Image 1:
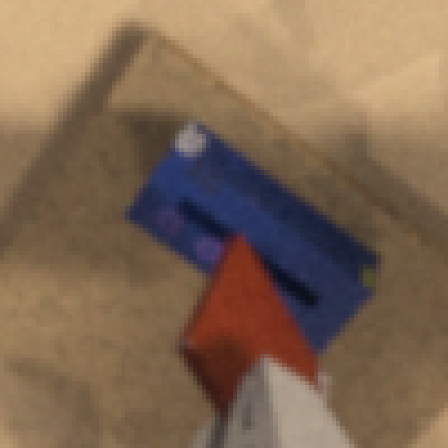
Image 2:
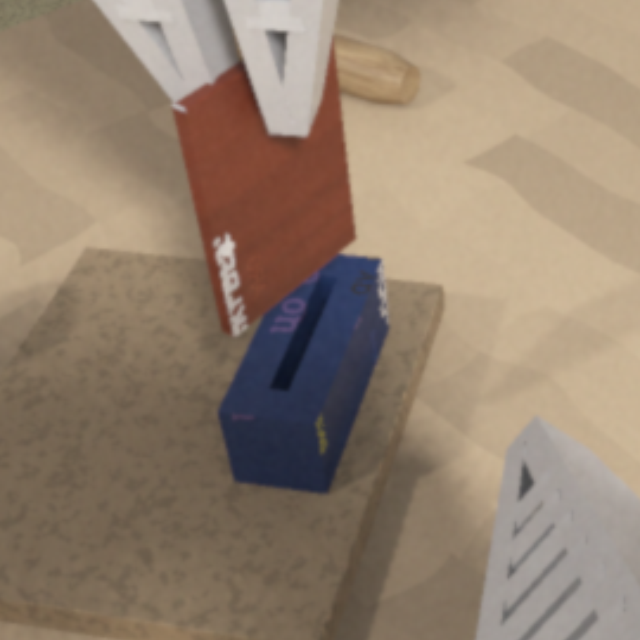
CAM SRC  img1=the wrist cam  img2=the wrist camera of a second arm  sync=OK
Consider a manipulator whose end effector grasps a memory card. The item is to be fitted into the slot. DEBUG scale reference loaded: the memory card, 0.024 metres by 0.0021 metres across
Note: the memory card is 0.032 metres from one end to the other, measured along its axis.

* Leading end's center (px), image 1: [279, 309]
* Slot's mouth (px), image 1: [248, 254]
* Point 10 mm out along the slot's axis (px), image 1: [236, 281]
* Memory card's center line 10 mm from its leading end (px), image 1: [268, 343]
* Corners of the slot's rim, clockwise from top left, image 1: [184, 196], [322, 297], [311, 310], [173, 210]
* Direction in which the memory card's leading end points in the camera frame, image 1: [0.14, -0.42, 0.90]
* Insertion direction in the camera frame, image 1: [0.14, -0.42, 0.90]
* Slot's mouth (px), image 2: [304, 330]
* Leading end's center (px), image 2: [291, 284]
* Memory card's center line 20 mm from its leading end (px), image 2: [269, 151]
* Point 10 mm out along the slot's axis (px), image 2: [295, 274]
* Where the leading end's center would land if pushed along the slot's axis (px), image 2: [304, 362]
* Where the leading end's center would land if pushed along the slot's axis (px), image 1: [292, 270]
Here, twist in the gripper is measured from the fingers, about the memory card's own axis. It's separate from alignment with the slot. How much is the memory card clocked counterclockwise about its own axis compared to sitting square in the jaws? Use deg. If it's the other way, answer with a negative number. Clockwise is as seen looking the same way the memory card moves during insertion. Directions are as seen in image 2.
-24
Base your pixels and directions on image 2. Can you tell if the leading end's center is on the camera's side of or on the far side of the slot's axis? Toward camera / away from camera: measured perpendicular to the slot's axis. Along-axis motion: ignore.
Camera's side
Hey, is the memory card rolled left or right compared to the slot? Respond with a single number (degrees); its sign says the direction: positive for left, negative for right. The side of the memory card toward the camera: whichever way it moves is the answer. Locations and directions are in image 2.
24
